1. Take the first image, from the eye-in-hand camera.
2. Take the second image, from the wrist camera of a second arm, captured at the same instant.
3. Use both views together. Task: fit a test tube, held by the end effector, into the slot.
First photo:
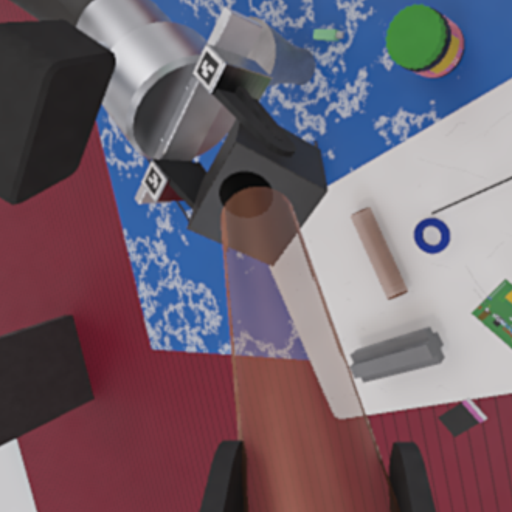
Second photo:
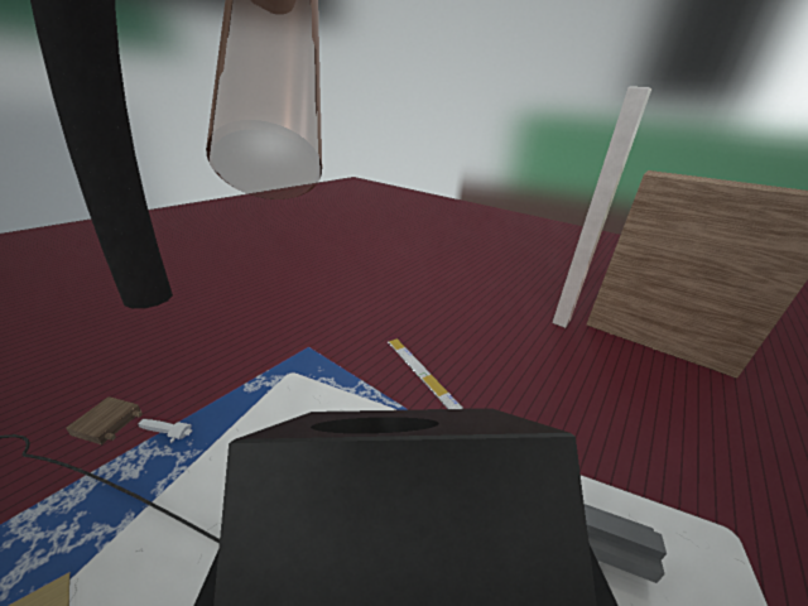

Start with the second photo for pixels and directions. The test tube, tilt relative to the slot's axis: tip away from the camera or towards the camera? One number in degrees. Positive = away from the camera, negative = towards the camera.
-9
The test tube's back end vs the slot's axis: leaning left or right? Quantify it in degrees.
3 degrees left
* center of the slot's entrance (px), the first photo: [246, 195]
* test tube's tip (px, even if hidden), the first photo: [257, 217]
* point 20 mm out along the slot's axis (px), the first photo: [243, 218]
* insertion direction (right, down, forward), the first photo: [-0.07, -0.57, 0.82]
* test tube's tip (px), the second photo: [267, 168]
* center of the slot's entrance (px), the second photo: [376, 423]
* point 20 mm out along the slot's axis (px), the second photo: [376, 324]
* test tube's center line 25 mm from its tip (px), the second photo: [271, 89]
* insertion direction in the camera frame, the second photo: [0.02, 0.97, -0.23]
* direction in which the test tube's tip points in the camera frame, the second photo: [0.10, 0.93, -0.35]
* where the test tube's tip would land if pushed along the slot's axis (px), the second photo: [245, 429]
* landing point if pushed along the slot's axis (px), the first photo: [263, 149]
